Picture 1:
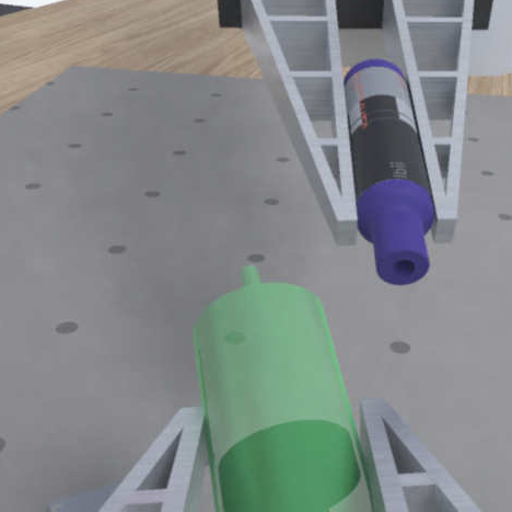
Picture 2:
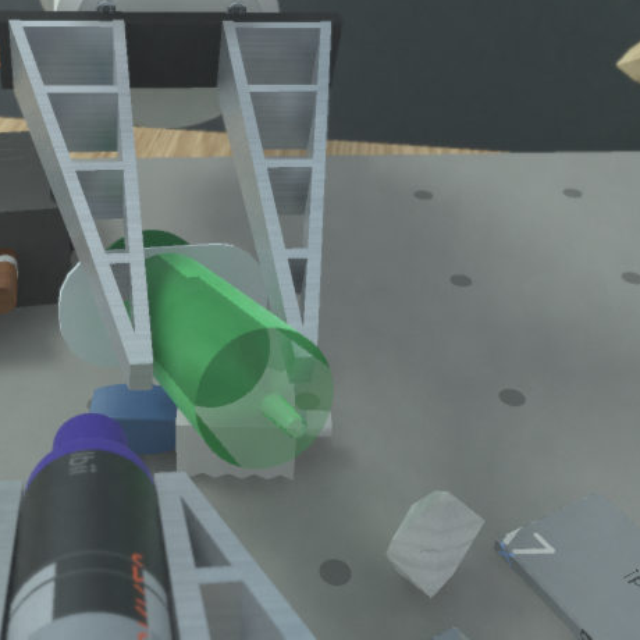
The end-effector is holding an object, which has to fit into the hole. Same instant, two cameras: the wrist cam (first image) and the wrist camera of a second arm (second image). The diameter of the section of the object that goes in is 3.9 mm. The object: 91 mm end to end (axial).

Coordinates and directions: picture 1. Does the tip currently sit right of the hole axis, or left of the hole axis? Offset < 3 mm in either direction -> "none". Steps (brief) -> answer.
Tip at (248, 270), hole at (403, 268)
Gap along the axis ≈ 0.7 mm
Pushed straight in, it lands at (249, 268)
Its miss has a component of 153.9 px left
Scale that way ≈ 5.08 px/mm
Offset = 153.9 / 5.08 = 30.3 mm
=> Left

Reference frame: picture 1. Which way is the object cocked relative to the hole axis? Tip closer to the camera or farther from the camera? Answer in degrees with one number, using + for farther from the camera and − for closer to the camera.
-5

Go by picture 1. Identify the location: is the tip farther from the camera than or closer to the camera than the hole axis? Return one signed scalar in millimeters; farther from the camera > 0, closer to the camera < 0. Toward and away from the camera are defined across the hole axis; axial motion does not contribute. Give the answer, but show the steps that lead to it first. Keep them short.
Picture 1: tip at (248, 270), hole at (403, 268)
Picture 2: tip at (297, 428), hole at (90, 446)
Let g be the gap along the axis, d the offset away from picture 1's camera, and s the offset to the right in picture 1
s ≈ -30.3 mm
In picture 1 it looks -4.2 mm out along the axis: 0.73 g + 0.67 d + 0.09 s = -4.2
In picture 2 it looks 1.8 mm out along the axis: 0.45 g - 0.89 d + 0.03 s = 1.8
Solving: g = 0.5 mm, d = -2.8 mm
=> -2.8
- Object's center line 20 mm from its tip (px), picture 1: (266, 357)
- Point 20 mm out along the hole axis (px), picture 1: (416, 349)
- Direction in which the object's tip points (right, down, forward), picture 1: [-0.26, -0.68, 0.68]
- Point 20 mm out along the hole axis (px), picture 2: (90, 389)
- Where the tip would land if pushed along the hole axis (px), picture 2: (298, 430)
